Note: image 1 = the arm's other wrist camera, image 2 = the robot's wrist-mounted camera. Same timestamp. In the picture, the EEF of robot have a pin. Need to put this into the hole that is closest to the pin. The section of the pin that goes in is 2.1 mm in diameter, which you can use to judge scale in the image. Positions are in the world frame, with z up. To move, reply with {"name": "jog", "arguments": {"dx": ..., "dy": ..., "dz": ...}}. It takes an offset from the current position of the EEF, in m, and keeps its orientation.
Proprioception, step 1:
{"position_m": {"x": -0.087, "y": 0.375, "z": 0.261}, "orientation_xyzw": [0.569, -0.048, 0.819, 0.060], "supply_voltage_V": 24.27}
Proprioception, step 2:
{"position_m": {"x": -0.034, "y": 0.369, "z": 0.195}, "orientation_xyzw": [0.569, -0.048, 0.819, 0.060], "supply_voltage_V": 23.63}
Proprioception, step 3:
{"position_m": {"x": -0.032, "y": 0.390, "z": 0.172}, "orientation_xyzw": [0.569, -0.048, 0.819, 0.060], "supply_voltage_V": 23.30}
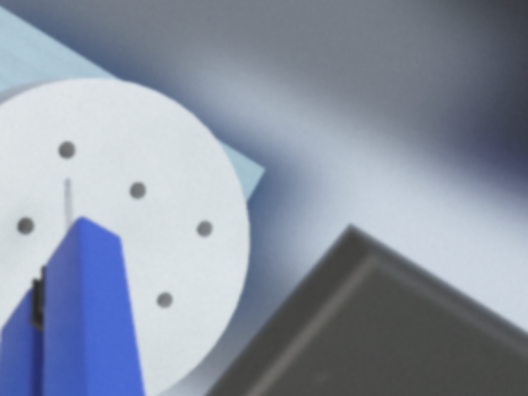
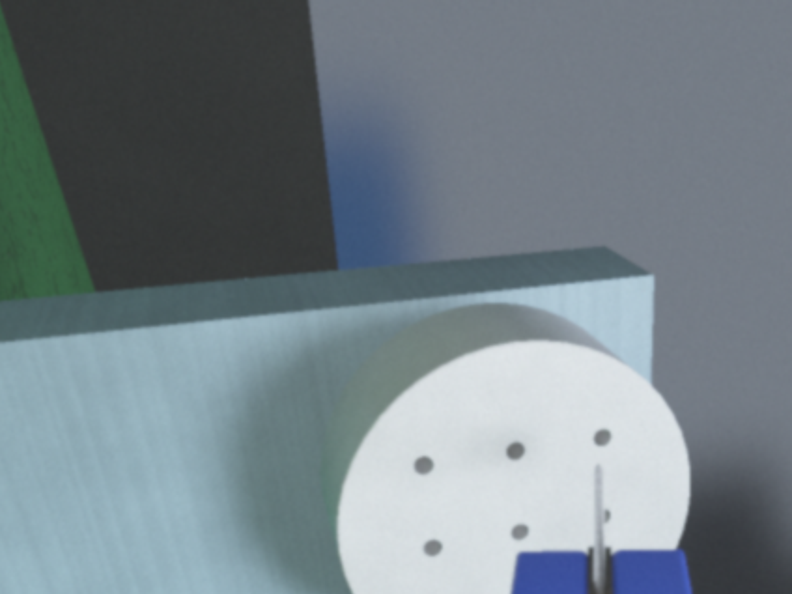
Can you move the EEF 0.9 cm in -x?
{"name": "jog", "arguments": {"dx": -0.009, "dy": 0.000, "dz": 0.000}}
